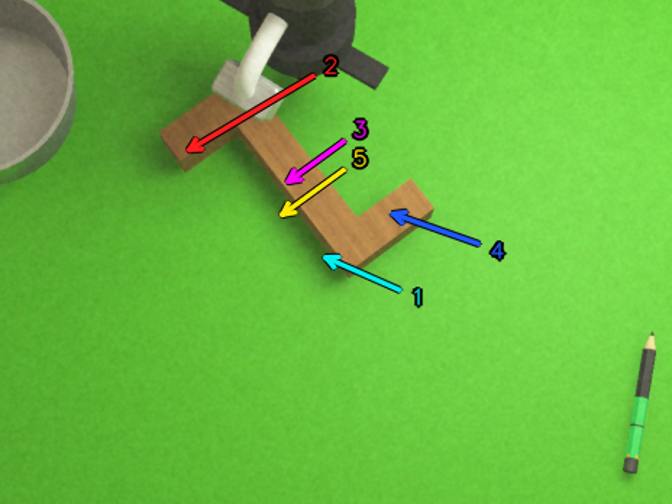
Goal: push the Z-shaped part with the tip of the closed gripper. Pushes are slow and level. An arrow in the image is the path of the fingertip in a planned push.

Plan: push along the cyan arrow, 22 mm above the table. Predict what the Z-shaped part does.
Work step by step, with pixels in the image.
The push goes from [399, 289] to [325, 257].
In the image, it goes mostly left.
The center of mass is at [295, 175].
The push's line passes below the center of mass.
Pushing left, below the center of mass, turns it clockwise.
Answer: It slides, and turns clockwise by about 10° (seen from above).
